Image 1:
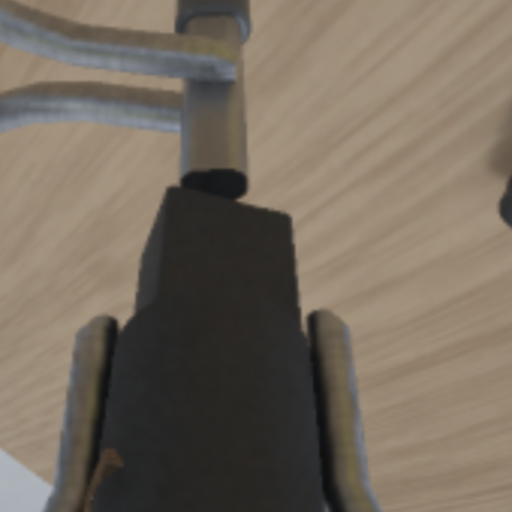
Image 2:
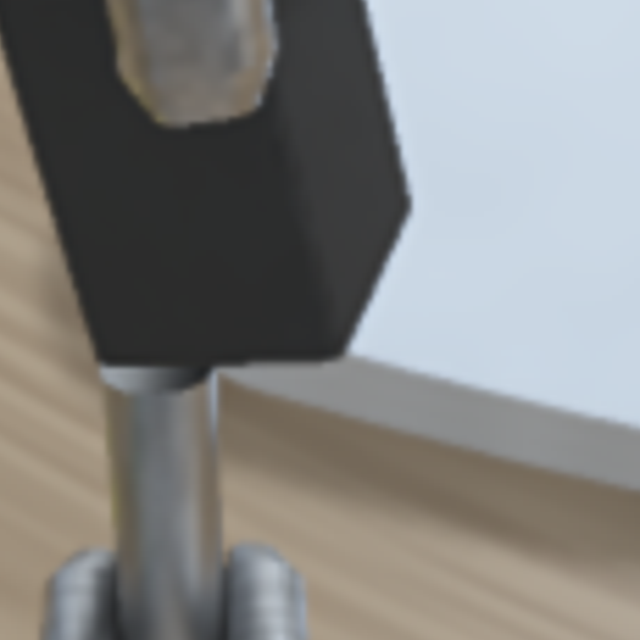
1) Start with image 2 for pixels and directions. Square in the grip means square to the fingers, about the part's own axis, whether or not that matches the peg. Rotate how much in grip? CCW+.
+20°

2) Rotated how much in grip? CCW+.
-20°

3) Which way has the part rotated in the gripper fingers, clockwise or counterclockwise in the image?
Clockwise

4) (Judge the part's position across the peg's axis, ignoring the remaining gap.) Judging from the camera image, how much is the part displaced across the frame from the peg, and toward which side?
4.5 mm toward the right

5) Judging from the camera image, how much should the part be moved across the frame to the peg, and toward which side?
4.5 mm toward the left

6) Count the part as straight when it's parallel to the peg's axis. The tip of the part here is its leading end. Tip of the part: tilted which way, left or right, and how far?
11° to the right

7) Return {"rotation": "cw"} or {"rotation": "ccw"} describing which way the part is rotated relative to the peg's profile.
{"rotation": "cw"}

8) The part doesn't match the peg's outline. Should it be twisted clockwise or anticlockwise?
anticlockwise
